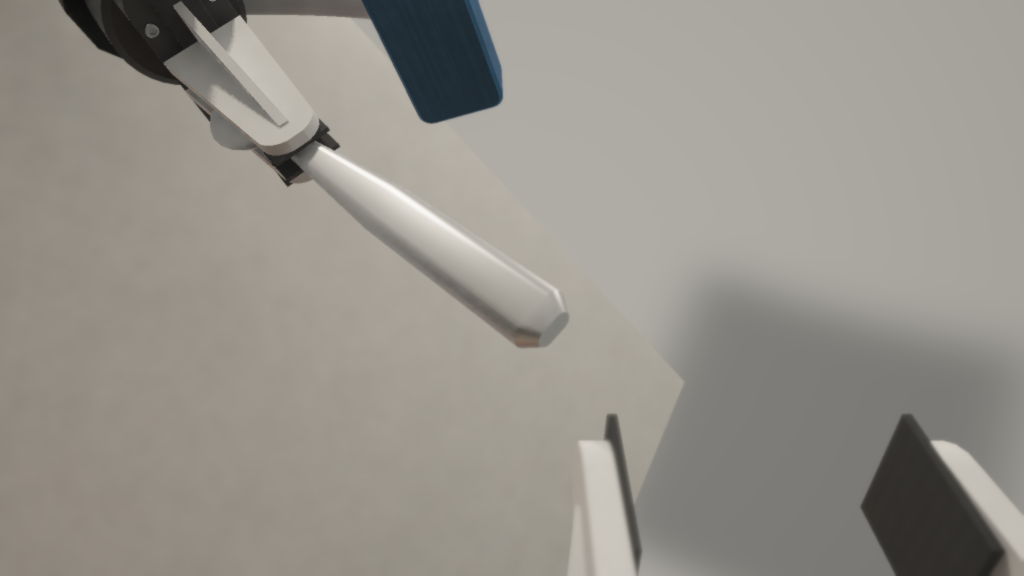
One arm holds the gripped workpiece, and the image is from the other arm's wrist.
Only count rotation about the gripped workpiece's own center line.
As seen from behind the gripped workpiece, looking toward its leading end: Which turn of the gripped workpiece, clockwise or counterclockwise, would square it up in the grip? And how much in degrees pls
7 deg counterclockwise

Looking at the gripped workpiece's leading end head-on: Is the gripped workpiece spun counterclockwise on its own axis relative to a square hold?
Yes
